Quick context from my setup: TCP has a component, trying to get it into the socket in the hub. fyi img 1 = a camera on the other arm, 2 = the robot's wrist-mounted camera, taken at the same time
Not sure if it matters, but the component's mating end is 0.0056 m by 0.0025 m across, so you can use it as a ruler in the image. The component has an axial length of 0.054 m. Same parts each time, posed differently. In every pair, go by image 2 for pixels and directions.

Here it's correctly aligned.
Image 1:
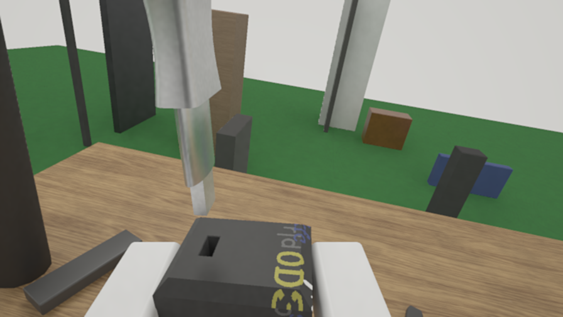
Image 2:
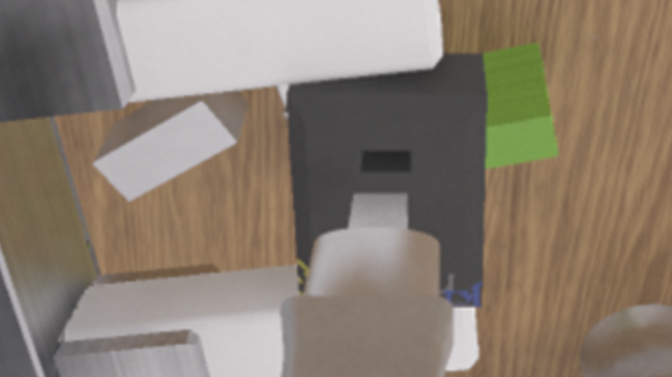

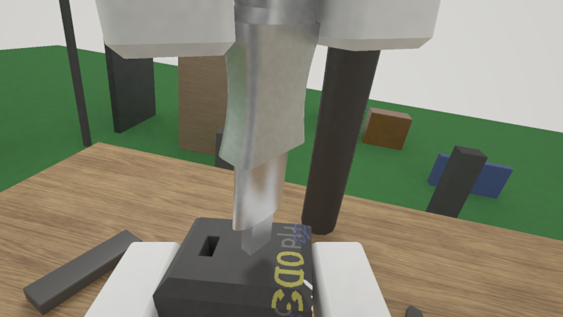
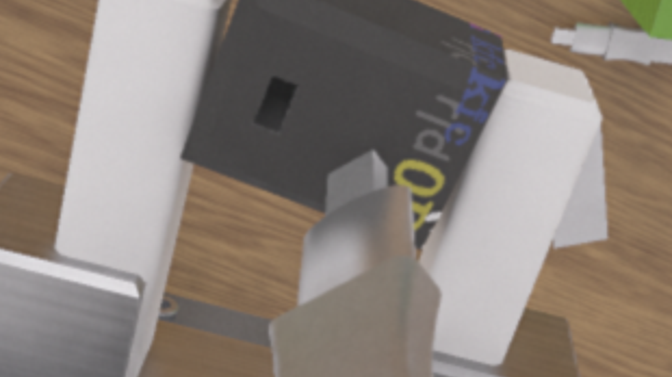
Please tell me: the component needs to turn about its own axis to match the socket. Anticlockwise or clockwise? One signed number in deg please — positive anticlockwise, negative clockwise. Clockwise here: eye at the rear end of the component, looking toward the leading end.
34.8

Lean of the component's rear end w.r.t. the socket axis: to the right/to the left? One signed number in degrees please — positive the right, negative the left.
5.1

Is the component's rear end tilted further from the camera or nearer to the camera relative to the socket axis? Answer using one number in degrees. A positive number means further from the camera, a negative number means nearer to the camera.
5.4

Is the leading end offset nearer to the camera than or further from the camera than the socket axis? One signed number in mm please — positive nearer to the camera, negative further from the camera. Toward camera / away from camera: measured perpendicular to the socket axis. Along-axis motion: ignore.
-3.4
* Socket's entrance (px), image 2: (275, 105)
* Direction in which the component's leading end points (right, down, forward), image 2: [-0.04, -0.52, 0.85]

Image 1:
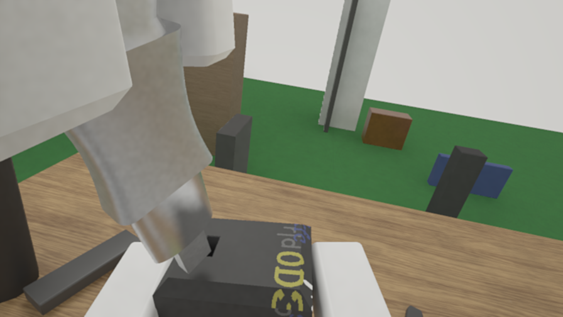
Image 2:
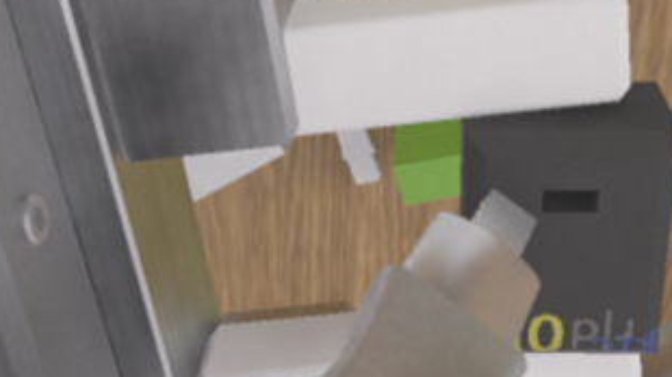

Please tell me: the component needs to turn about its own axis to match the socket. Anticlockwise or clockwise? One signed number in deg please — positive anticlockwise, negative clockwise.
31.3

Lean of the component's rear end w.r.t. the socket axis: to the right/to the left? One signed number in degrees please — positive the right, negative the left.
-17.9

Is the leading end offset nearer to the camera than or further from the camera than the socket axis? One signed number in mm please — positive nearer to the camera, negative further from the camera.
1.7
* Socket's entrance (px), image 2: (570, 202)
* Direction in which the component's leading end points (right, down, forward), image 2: [0.33, -0.40, 0.86]

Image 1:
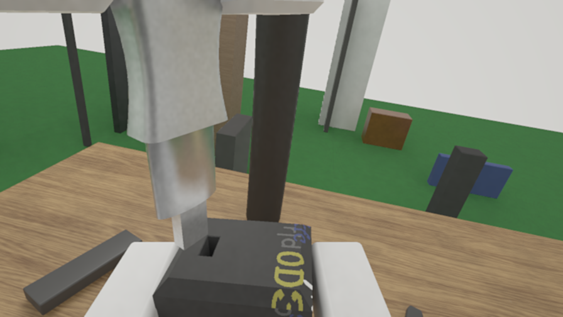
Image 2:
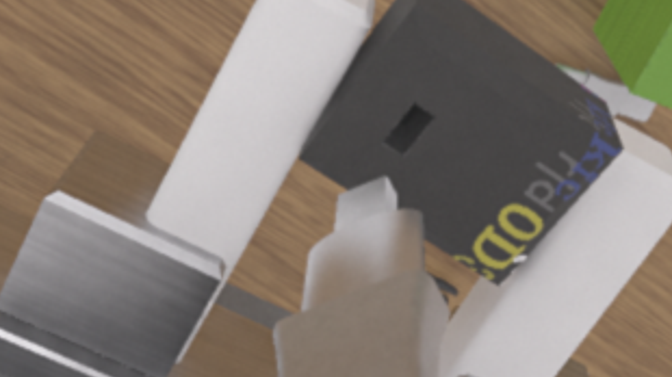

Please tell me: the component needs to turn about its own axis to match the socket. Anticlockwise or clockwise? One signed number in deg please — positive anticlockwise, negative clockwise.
29.8

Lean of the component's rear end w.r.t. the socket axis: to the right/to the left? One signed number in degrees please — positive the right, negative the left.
2.4

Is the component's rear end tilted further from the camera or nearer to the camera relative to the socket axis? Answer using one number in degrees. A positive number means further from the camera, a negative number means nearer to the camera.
1.6

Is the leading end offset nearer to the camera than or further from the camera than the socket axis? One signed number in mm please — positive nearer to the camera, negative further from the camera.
-4.7
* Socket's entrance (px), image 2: (408, 130)
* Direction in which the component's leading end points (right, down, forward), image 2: [-0.02, -0.45, 0.89]

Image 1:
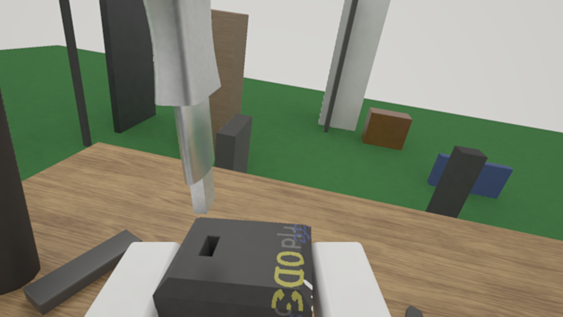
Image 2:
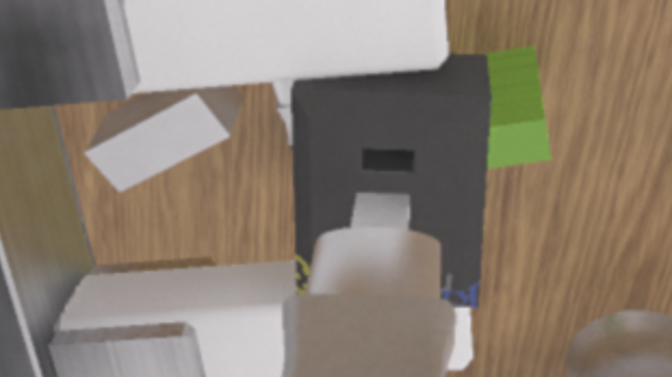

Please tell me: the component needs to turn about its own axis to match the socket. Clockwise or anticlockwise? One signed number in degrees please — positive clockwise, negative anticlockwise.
0.0

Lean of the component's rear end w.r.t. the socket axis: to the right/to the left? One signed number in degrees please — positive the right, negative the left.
-0.2

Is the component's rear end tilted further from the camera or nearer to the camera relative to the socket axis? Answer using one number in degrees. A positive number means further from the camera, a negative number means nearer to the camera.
0.0
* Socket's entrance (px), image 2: (387, 160)
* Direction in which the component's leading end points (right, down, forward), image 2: [0.02, -0.42, 0.91]

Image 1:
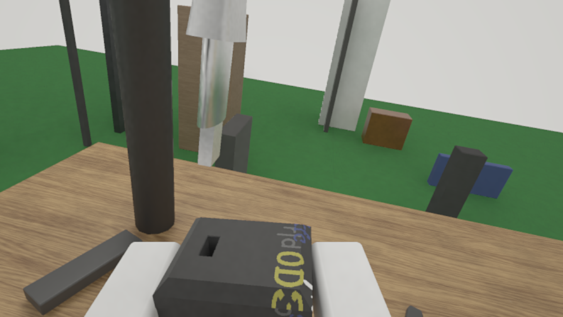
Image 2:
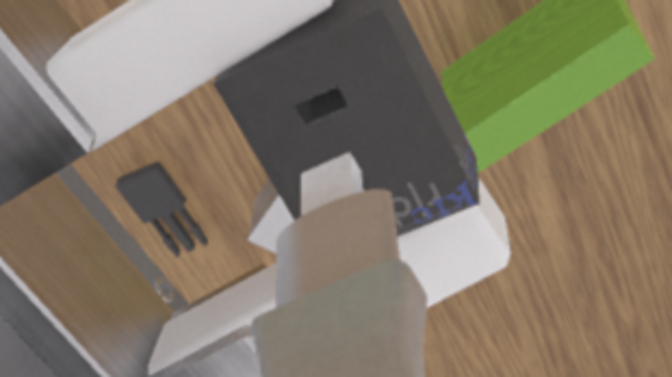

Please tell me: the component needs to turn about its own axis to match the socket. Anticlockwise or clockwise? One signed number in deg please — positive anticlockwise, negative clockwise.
0.3

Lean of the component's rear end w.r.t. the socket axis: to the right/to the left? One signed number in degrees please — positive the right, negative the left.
8.5

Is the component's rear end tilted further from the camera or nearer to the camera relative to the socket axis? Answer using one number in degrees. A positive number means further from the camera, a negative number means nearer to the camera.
4.4

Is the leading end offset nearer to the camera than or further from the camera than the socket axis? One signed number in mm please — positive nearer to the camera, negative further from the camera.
1.5
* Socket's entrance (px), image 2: (321, 106)
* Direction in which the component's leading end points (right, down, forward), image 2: [-0.11, -0.51, 0.85]
